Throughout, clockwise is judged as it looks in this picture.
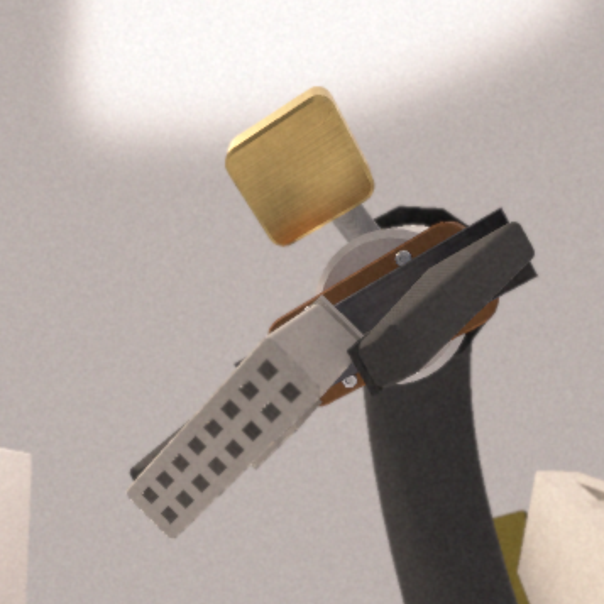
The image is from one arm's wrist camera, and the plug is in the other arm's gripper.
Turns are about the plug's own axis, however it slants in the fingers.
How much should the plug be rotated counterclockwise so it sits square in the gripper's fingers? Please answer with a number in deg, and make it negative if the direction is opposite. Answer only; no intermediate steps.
-16

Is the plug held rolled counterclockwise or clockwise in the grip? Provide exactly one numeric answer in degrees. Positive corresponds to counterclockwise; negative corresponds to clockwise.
16
